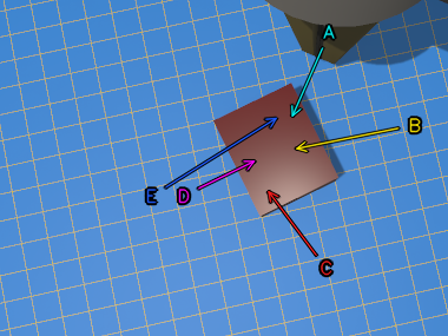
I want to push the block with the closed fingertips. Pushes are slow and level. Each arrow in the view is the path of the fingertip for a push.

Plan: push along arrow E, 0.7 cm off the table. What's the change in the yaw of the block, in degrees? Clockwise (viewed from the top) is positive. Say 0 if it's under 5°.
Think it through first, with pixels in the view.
The push goes from (165, 187) to (276, 118).
In the view, it goes mostly right.
The center of mass is at (276, 152).
The push's line passes above the center of mass.
Pushing right, above the center of mass, turns it clockwise.
Answer: 49
